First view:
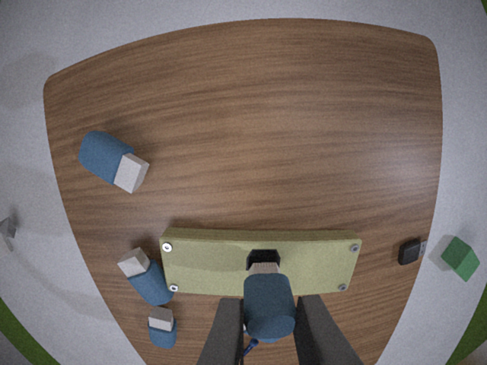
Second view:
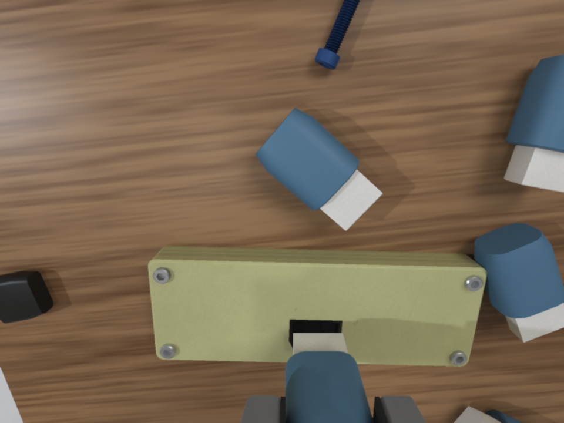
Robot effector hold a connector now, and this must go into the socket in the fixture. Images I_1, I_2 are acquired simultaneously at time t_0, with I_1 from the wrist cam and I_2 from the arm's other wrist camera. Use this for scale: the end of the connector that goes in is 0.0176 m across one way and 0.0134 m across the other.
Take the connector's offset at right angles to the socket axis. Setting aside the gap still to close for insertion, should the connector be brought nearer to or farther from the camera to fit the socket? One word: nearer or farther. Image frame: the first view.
nearer
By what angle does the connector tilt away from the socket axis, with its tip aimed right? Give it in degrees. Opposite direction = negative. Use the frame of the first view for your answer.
0
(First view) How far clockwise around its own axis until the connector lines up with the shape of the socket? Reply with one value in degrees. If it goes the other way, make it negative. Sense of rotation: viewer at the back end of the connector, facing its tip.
2
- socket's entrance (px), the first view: (263, 260)
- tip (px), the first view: (264, 272)
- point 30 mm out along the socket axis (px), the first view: (268, 295)
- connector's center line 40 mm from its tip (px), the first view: (271, 327)
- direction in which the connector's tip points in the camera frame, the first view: [0.00, -0.28, 0.96]
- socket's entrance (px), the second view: (314, 337)
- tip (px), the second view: (317, 348)
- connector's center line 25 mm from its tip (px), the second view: (325, 407)
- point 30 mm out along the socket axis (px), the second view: (323, 401)
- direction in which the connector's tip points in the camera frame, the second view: [0.00, -0.28, 0.96]
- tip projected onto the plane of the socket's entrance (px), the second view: (315, 333)
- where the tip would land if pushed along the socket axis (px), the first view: (263, 263)
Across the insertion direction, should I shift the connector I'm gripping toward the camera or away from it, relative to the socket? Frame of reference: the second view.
I should shift it away from the camera.
